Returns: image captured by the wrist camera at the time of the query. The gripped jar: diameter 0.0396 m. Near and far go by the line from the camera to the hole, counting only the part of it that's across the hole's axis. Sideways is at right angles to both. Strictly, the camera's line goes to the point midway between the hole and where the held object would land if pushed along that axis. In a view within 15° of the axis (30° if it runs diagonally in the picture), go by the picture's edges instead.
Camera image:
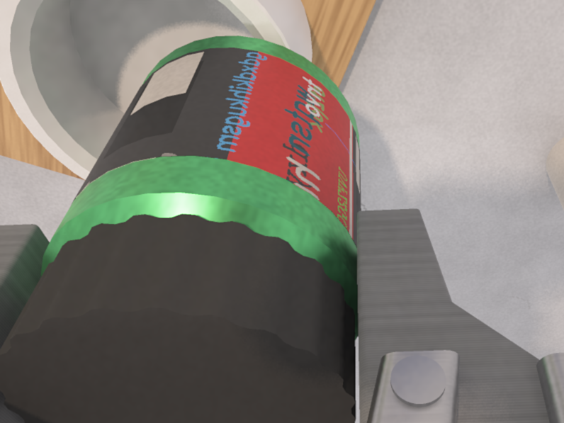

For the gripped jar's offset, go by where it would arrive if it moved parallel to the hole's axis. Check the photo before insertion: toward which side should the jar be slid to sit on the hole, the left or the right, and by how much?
The left, 17.0 mm
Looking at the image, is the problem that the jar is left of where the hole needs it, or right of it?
It's right of it.
